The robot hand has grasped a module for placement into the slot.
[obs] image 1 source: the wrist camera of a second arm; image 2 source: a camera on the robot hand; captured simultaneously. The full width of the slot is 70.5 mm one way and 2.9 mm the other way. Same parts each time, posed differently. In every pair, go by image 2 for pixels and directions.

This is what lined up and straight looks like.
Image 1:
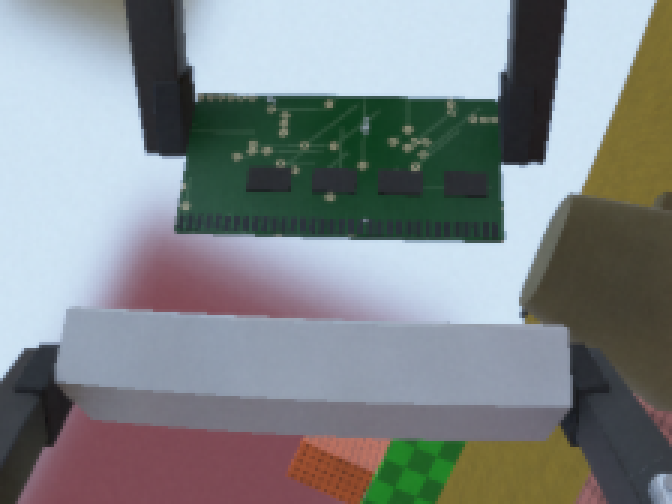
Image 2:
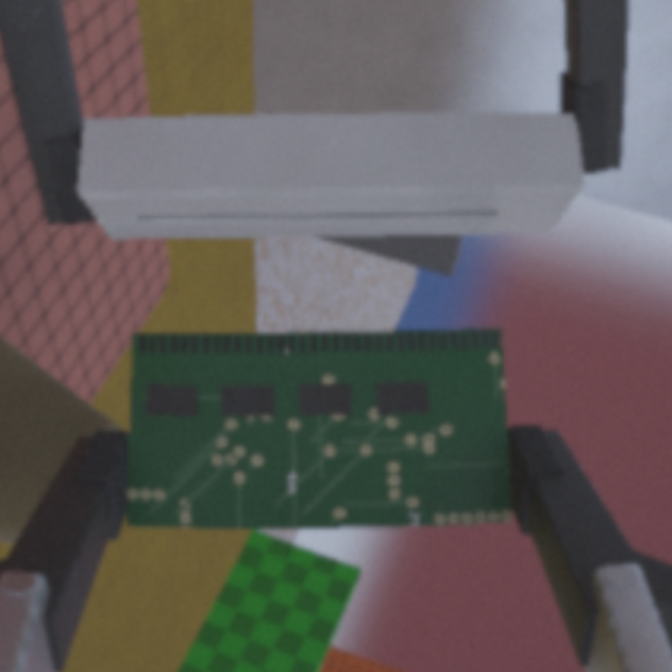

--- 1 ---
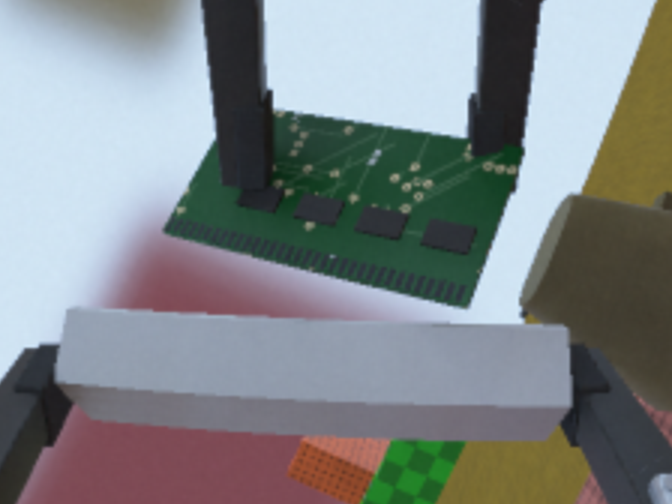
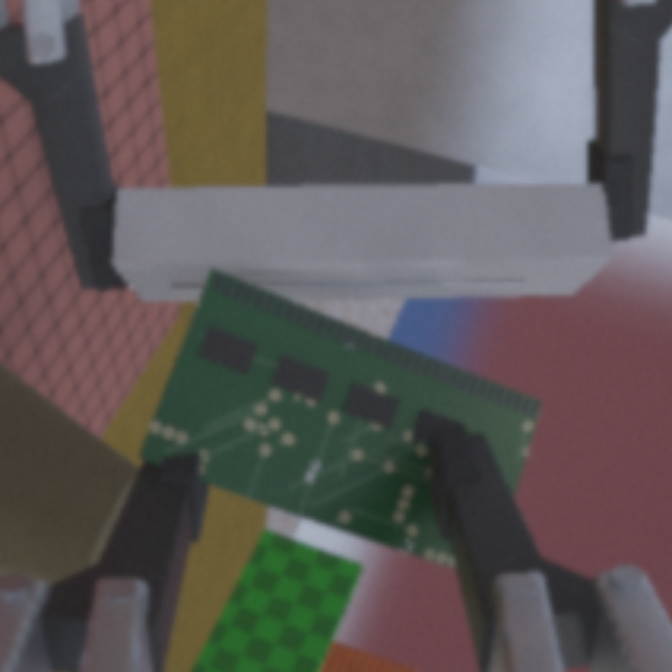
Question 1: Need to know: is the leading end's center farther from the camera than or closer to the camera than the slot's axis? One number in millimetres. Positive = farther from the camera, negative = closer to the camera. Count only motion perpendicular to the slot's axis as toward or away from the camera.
-6
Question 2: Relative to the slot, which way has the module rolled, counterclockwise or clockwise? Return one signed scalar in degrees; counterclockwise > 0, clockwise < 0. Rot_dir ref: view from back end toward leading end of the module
-16
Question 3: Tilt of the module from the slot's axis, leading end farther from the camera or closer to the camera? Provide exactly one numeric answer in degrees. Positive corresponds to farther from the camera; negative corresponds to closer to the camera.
2
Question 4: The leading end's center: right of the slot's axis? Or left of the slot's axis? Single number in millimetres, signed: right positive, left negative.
7
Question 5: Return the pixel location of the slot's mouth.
[347, 284]
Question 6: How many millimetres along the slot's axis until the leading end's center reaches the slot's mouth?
12 mm

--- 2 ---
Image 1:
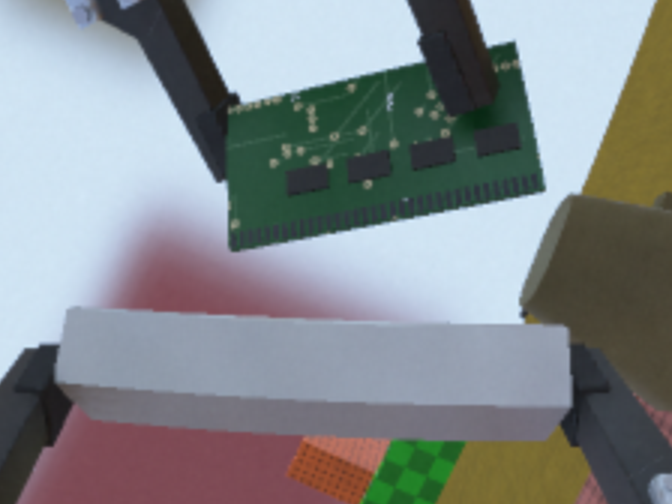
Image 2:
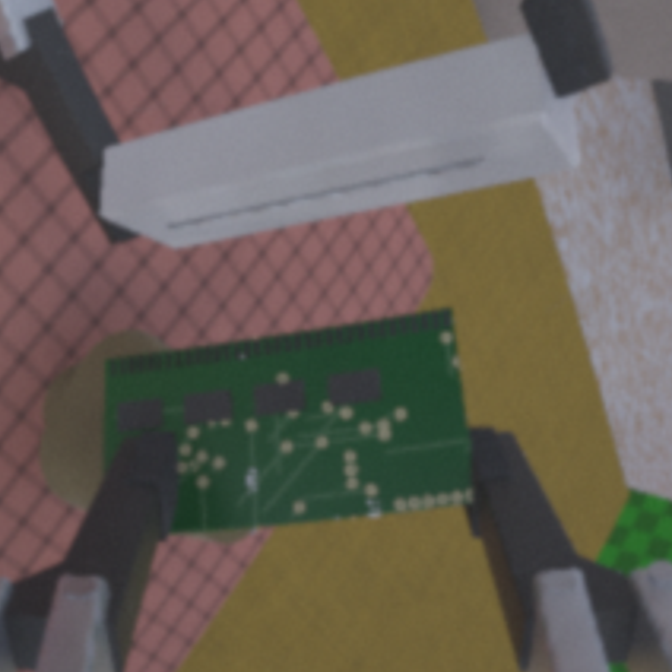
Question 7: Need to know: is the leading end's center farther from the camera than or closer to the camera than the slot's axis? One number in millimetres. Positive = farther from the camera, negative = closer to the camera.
5
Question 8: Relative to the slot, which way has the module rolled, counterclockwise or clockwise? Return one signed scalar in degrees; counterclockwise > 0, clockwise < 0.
-16
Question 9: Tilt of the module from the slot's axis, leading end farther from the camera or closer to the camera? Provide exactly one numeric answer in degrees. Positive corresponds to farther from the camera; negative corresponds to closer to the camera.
9
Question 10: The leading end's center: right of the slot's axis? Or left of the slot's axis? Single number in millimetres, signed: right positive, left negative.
-8
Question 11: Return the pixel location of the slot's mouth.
[311, 197]
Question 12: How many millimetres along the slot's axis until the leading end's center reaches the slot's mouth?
26 mm

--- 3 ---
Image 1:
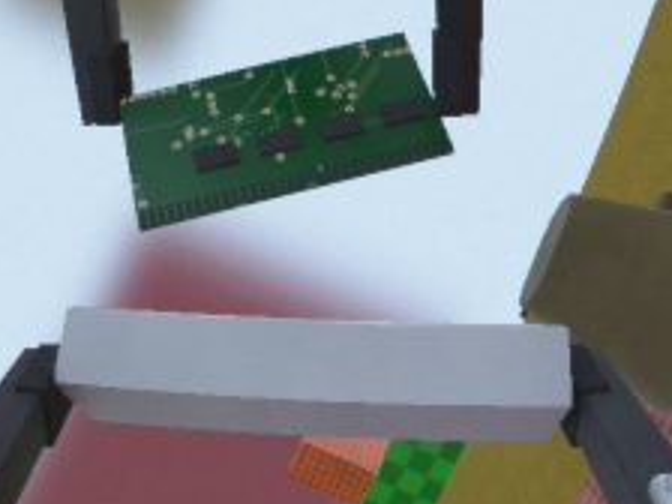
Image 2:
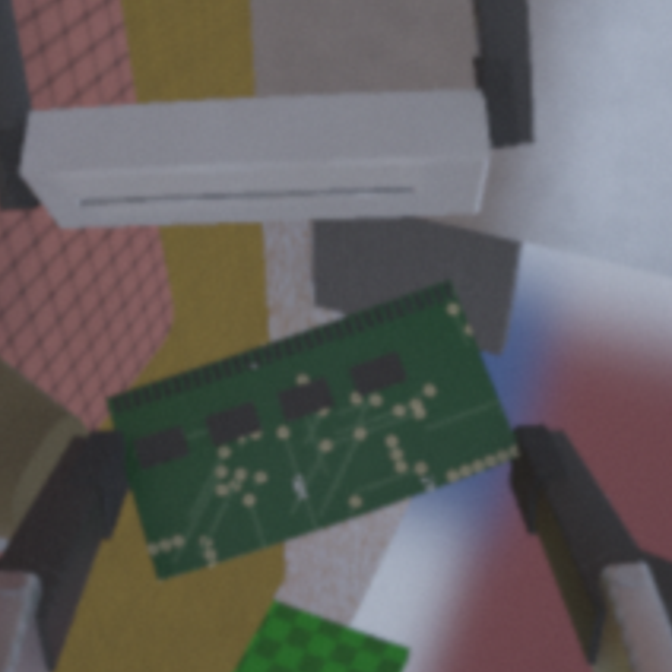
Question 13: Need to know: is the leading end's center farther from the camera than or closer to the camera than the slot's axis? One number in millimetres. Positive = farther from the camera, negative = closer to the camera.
-4
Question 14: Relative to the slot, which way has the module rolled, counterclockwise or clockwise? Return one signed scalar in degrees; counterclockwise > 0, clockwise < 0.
0
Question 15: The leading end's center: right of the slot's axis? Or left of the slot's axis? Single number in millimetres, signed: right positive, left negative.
8
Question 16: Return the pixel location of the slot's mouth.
[240, 196]
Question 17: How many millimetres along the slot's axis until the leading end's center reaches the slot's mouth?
32 mm

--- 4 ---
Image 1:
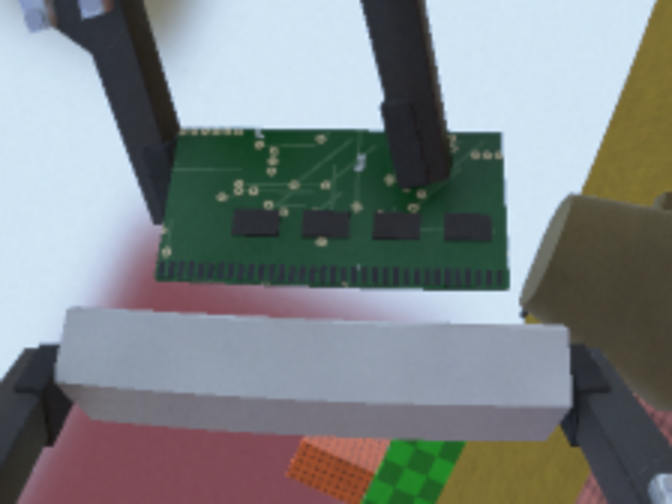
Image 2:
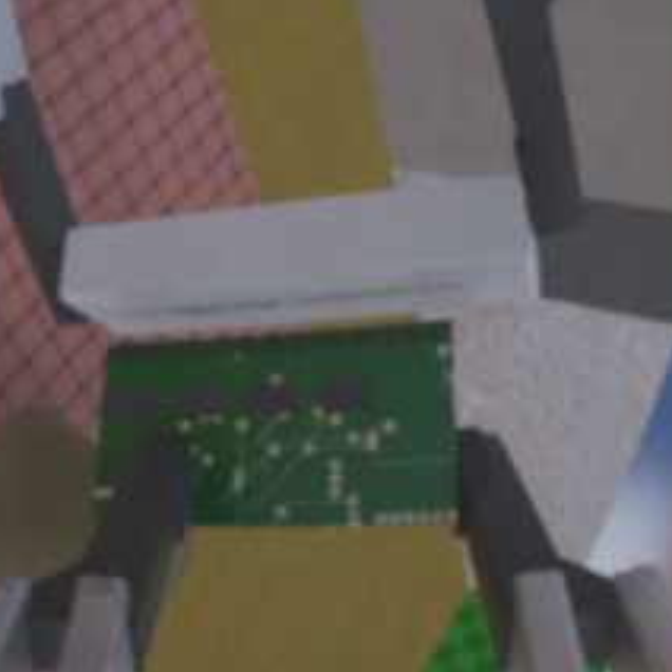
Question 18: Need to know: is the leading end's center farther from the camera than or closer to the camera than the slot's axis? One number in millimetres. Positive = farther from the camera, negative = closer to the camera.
-7
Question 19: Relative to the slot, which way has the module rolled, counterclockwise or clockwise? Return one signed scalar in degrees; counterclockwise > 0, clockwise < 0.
-1
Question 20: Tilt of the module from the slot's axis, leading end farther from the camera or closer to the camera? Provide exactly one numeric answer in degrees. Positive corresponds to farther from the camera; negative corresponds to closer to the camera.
0
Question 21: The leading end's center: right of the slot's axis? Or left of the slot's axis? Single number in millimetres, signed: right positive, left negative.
-2
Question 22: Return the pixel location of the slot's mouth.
[279, 303]
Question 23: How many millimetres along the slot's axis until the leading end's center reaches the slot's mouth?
8 mm
